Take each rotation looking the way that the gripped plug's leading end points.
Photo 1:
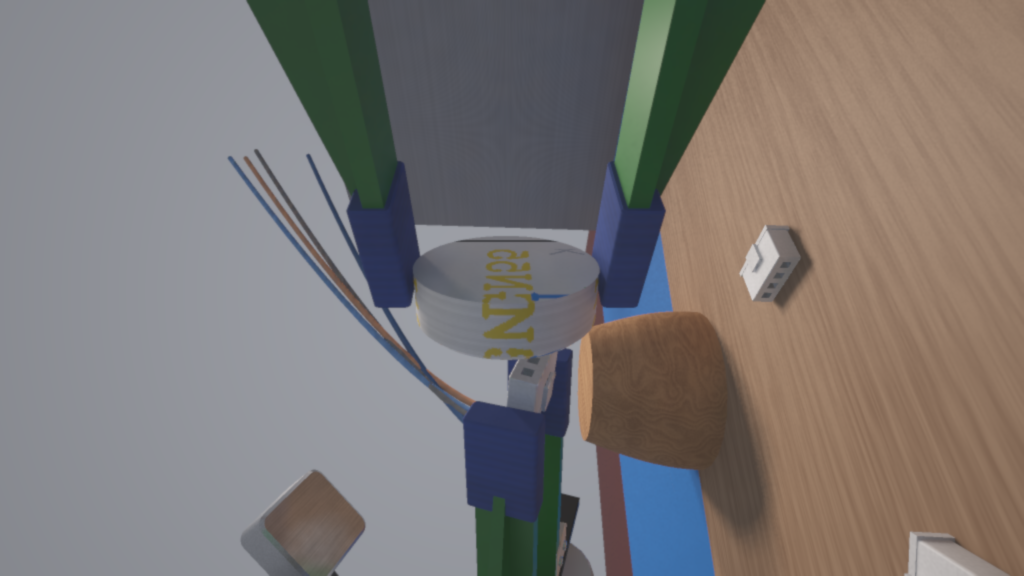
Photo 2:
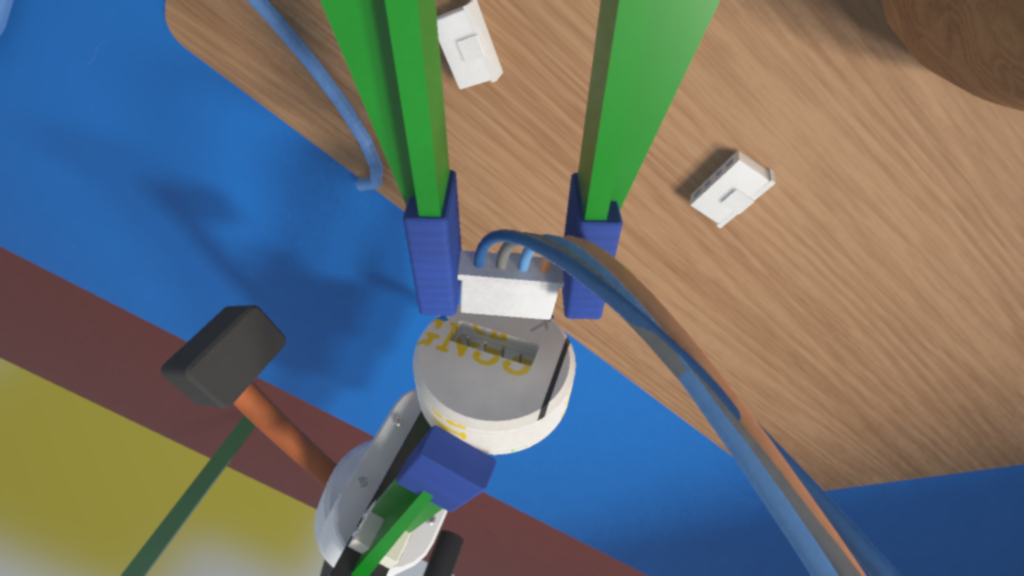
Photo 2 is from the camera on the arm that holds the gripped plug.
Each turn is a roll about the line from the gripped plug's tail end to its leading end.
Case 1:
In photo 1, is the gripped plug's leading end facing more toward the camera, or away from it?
toward
